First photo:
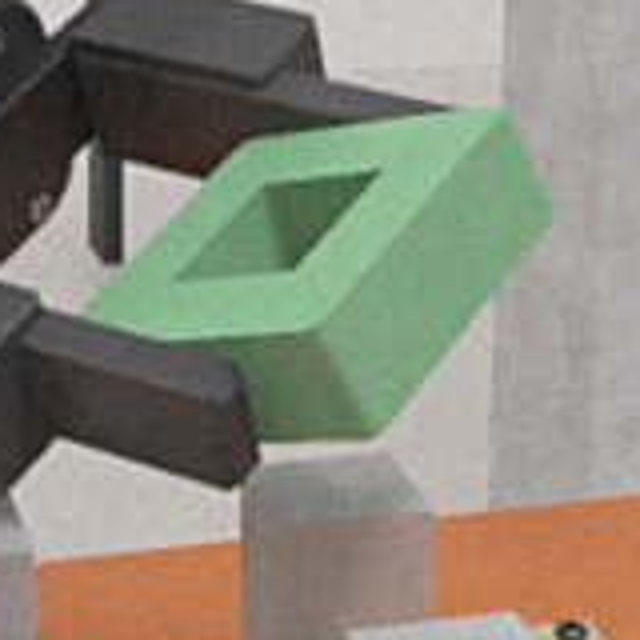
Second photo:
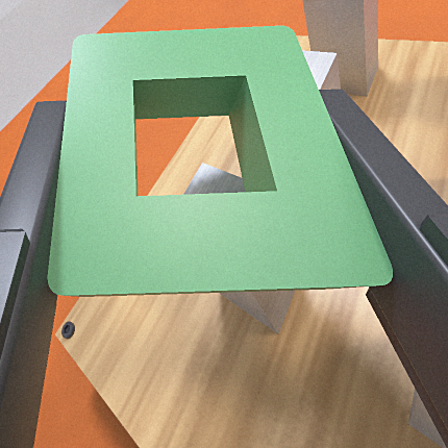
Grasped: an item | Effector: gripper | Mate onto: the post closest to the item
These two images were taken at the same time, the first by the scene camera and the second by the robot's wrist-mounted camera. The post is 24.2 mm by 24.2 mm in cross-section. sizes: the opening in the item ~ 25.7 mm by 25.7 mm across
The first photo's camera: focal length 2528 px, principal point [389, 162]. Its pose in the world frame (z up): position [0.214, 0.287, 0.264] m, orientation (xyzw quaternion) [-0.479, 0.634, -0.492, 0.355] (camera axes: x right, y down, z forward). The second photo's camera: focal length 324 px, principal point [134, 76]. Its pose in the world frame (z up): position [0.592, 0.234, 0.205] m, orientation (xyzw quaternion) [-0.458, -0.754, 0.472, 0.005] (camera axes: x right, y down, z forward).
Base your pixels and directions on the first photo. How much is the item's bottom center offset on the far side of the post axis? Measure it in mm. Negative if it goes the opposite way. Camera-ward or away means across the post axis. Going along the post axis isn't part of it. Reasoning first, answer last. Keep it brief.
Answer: The first photo: bottom at [334, 329], post at [334, 487]
The second photo: bottom at [187, 162], post at [216, 208]
Let g be the gap along the axis, d the offset away from the first photo's camera, and s the offset to the right in the first photo
s ≈ -0.4 mm
In the first photo it looks 23.7 mm out along the axis: 0.92 g + 0.38 d = 23.7
In the second photo it looks -0.6 mm across the axis (right is positive): -0.96 d - 0.3 s = -0.6
Solving: g = 25.5 mm, d = 0.8 mm
So: 0.8
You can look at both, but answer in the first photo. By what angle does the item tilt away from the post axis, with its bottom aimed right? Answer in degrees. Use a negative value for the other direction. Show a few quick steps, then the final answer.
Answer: Bottom at [334, 329]
10 mm back along its center line: [305, 276]
If it were straight, that would be at [335, 266]
The difference has a component of 30.4 px left
At about 6.67 px/mm, that's 30.4 / 6.67 = 4.6 mm
Its back end leans asin(4.6 / 10) = 27° that way, so its bottom points right
So: 27
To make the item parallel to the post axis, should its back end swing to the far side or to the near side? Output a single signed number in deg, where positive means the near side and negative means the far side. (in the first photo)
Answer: -9
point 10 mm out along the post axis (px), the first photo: [335, 426]
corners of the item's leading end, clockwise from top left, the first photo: [299, 236], [562, 209], [377, 442], [106, 450]
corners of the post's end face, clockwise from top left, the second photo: [202, 162], [273, 189], [236, 268], [164, 225]
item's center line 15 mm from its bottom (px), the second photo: [194, 138]
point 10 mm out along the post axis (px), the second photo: [206, 190]
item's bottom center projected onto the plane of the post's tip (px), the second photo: [216, 210]
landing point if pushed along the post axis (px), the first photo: [332, 485]
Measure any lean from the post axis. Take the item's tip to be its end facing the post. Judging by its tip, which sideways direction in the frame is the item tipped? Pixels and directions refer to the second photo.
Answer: Left
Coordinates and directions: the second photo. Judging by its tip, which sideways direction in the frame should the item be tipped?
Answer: Right
